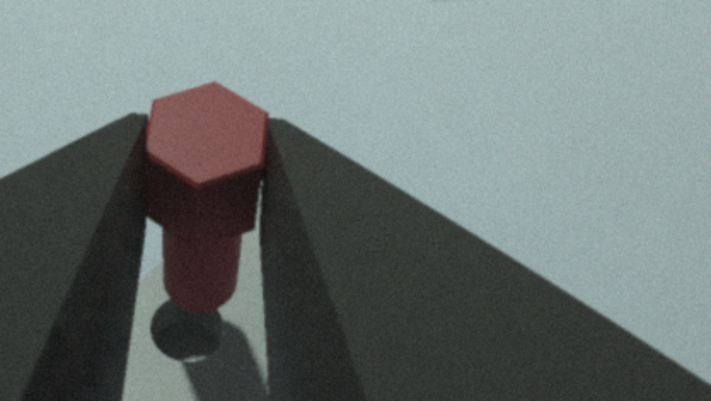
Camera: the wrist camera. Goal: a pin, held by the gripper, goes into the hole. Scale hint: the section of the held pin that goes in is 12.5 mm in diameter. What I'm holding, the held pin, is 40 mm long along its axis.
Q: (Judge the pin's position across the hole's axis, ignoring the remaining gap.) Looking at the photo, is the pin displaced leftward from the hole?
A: No
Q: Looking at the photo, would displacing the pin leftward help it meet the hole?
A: Yes
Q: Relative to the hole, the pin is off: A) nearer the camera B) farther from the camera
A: B
